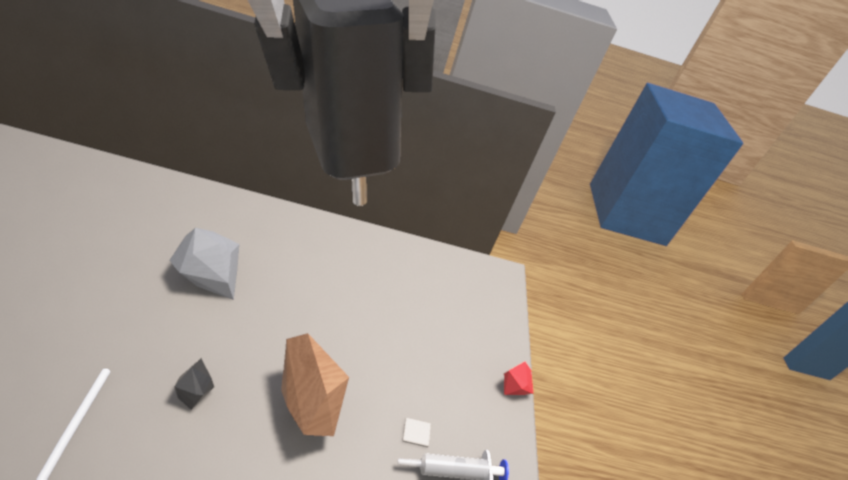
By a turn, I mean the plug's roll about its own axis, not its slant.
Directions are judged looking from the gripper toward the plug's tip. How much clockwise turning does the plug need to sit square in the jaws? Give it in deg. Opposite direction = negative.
19
